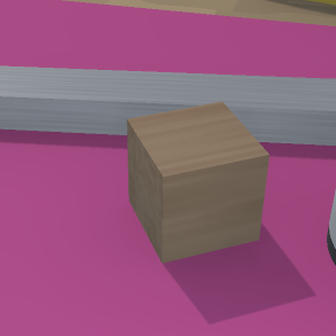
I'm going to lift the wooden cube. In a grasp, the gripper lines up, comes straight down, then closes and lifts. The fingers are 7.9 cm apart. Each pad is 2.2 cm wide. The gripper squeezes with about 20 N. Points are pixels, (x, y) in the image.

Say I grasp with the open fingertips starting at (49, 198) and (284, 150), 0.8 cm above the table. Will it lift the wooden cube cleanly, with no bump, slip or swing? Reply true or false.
true
